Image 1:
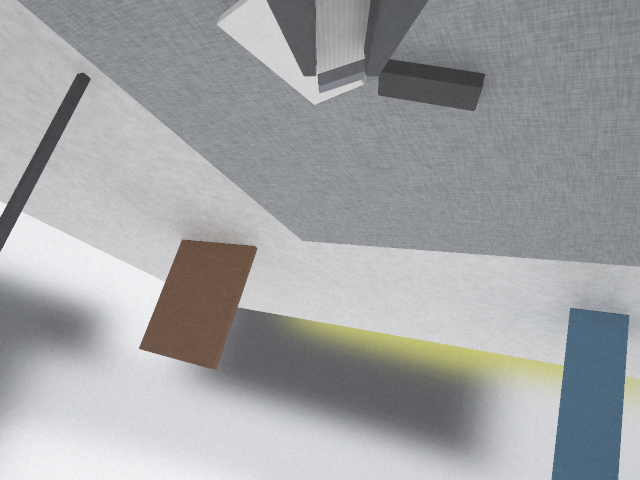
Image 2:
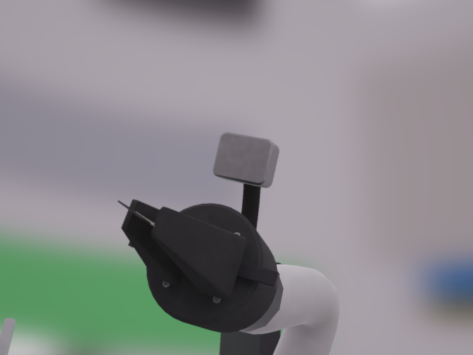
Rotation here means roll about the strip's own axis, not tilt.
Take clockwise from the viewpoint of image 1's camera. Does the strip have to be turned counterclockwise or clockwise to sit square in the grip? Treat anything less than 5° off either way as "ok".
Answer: clockwise

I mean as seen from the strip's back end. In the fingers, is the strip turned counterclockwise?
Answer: yes

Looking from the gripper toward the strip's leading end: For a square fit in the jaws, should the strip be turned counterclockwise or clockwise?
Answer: clockwise
